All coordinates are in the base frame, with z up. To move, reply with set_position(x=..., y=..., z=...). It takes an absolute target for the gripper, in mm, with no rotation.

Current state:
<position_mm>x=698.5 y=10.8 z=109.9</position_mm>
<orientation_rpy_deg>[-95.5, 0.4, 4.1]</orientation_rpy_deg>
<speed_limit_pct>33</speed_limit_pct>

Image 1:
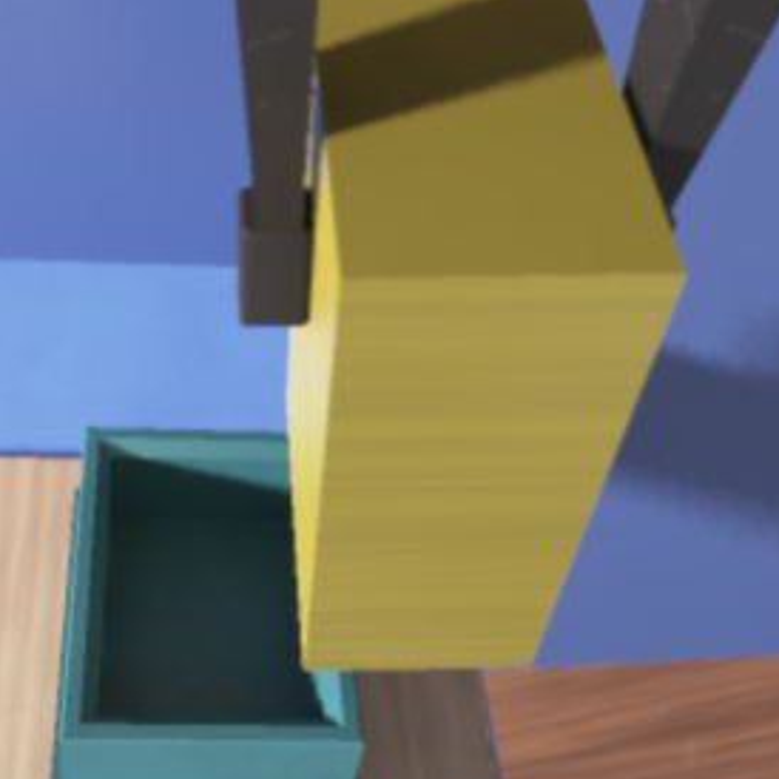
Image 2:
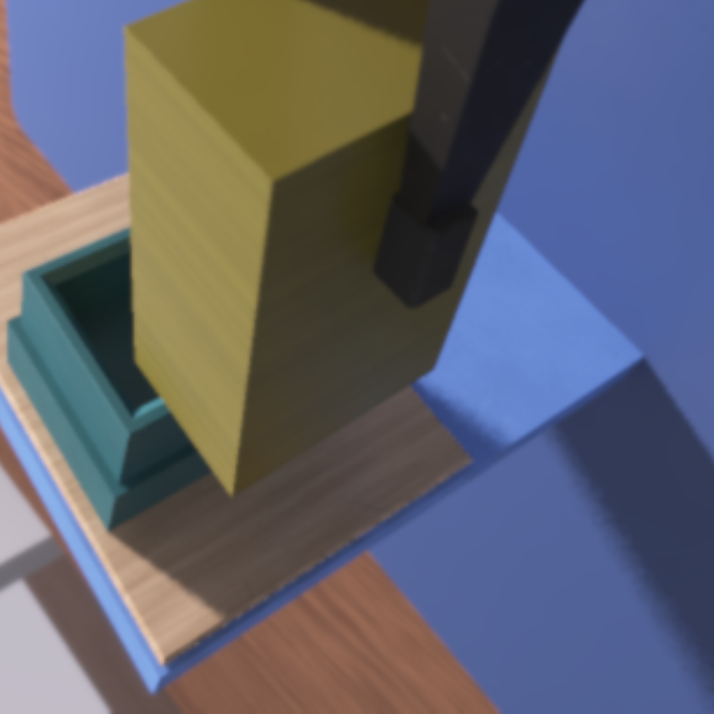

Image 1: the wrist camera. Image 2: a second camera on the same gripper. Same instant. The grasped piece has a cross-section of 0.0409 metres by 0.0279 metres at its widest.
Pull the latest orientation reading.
[-95.5, 0.4, 4.1]
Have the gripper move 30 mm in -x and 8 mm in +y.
set_position(x=668.5, y=18.8, z=109.9)
